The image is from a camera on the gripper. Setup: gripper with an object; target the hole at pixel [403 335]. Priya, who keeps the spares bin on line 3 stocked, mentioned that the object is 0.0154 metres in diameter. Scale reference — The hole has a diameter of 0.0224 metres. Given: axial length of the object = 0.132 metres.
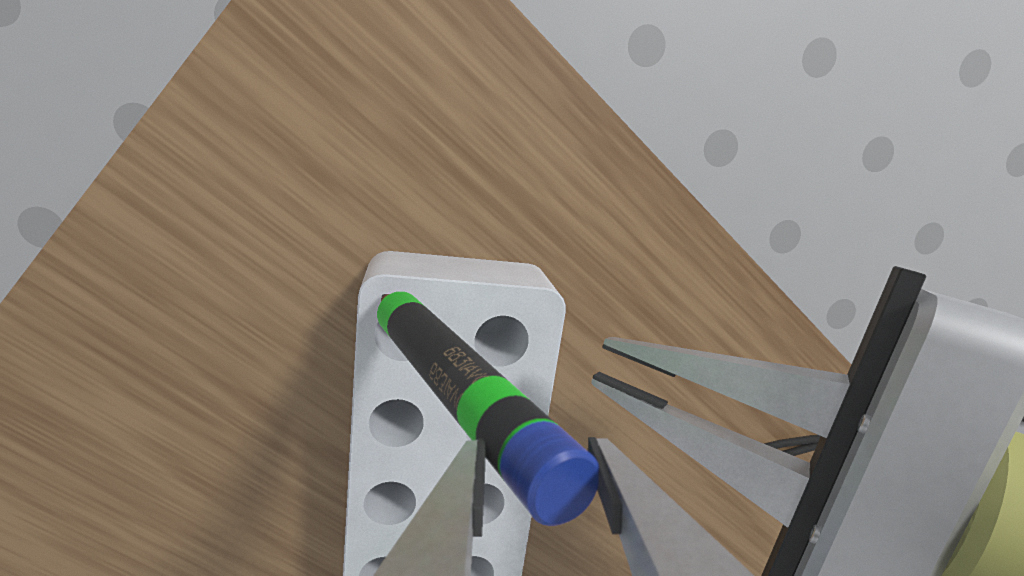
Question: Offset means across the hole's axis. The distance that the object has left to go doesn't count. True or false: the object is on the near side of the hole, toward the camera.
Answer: True

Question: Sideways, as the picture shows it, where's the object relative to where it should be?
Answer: Too far left

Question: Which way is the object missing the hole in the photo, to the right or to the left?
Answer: It's missing it to the left.

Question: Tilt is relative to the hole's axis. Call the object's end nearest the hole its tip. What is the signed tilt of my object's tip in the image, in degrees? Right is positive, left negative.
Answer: -17°

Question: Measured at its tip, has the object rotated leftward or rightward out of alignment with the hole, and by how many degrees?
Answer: Leftward, 17°

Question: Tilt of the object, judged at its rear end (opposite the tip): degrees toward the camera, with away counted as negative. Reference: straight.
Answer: 4°

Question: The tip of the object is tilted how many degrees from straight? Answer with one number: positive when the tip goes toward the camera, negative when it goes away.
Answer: -4°

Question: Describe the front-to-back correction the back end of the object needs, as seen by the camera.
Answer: Leaning away from the camera
